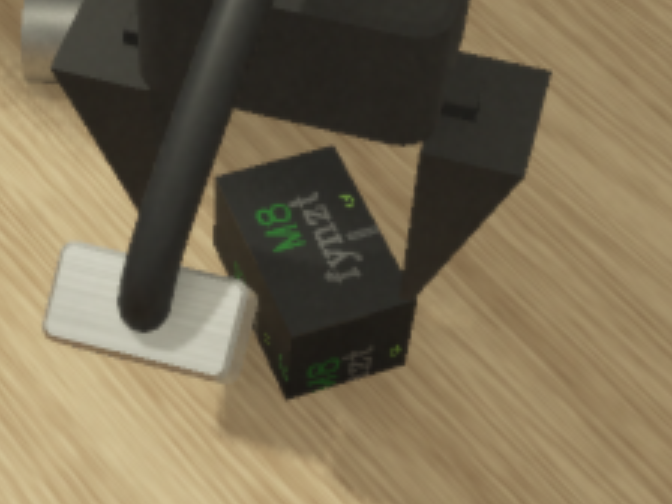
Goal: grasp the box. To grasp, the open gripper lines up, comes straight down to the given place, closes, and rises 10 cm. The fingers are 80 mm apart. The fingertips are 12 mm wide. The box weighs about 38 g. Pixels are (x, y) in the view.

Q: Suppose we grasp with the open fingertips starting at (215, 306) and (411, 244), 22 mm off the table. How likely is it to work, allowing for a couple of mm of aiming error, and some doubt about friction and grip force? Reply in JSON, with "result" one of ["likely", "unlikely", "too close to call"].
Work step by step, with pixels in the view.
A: Way in: clear.
The fingers overlap it by 18 mm from their tips.
Width at the pads: 48 mm
Once gripped, the pads press on it head-on.
Weight: about 38 g
Center of mass: (310, 271), 4 mm horizontally from the middle of where it's gripped
The pads can hold that.
Answer: {"result": "likely"}
